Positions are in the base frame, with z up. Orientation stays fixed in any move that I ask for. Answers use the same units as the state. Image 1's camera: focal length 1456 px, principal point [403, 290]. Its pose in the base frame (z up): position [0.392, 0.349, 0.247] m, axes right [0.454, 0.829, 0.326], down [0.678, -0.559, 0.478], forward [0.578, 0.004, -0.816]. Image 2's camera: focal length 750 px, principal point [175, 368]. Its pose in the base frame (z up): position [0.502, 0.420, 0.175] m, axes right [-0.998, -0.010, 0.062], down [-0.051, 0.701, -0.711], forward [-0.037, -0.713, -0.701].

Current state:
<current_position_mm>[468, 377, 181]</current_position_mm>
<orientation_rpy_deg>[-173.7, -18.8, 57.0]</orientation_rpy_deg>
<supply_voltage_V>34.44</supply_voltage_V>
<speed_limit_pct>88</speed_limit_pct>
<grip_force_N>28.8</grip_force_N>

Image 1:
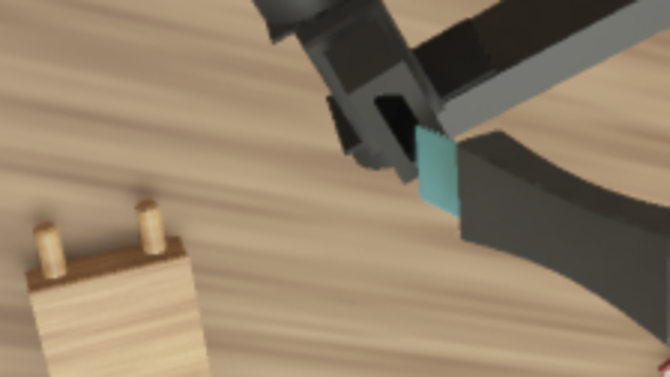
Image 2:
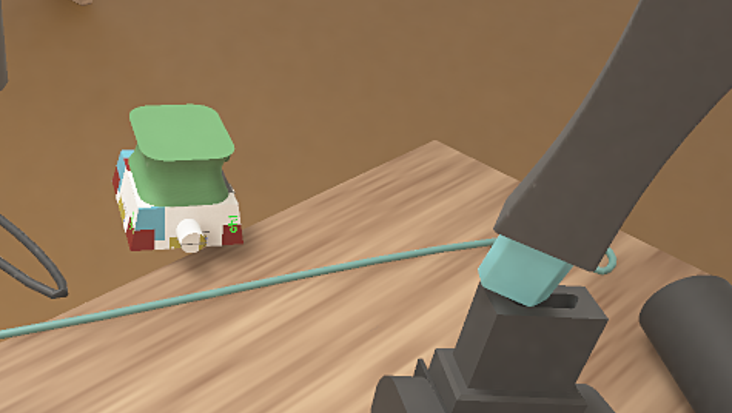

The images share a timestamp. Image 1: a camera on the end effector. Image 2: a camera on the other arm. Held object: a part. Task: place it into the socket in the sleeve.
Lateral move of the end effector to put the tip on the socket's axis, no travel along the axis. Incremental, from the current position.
[-4, 0, 0]
